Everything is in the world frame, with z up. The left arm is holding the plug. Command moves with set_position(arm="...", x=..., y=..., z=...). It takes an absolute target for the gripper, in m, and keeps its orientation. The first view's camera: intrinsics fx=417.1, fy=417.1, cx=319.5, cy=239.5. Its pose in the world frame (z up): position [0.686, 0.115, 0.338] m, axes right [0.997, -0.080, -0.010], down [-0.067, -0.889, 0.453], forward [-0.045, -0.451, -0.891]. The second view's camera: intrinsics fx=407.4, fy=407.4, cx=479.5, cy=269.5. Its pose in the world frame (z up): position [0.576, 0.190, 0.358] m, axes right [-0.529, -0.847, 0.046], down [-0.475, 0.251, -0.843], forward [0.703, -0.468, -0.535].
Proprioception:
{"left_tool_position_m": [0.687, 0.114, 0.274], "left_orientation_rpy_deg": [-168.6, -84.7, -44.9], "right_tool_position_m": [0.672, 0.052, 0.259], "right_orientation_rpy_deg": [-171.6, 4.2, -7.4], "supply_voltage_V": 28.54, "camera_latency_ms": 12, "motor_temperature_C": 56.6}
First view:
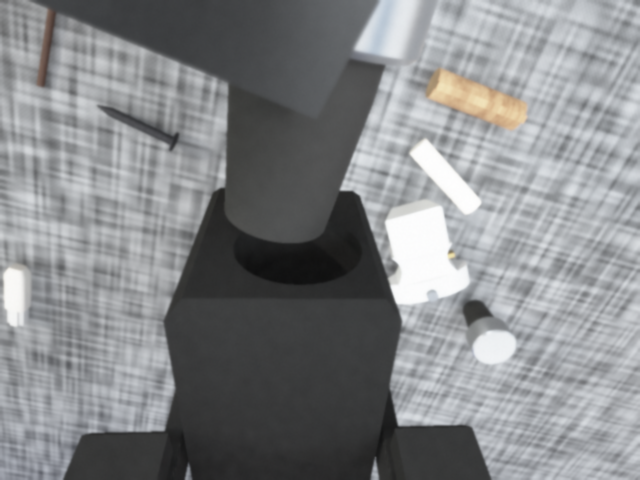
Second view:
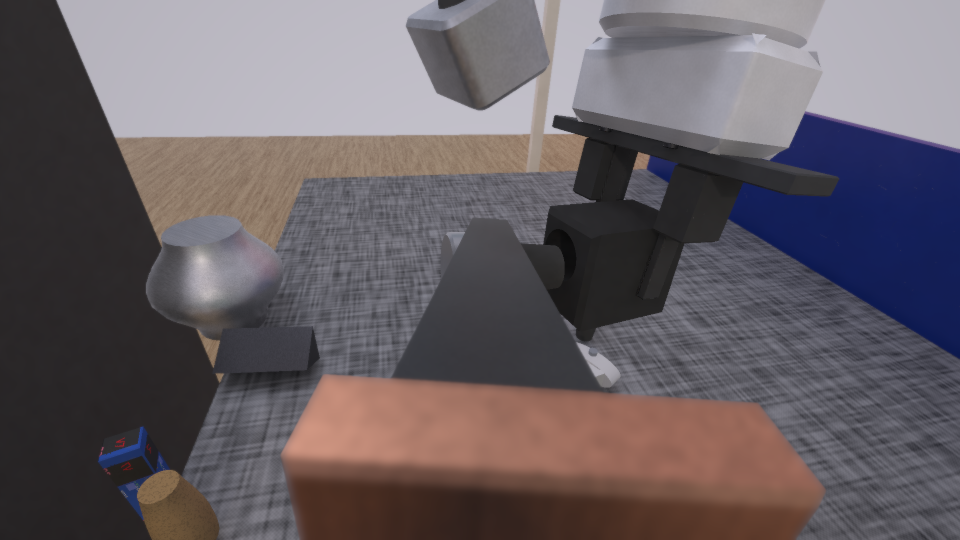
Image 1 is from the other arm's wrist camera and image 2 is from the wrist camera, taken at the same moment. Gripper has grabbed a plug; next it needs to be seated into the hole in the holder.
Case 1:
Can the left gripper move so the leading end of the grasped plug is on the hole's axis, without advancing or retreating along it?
set_position(arm="left", x=0.691, y=0.113, z=0.276)

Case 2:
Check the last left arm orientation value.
[-168.6, -84.7, -44.9]

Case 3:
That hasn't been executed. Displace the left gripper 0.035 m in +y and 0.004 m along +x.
set_position(arm="left", x=0.691, y=0.149, z=0.274)
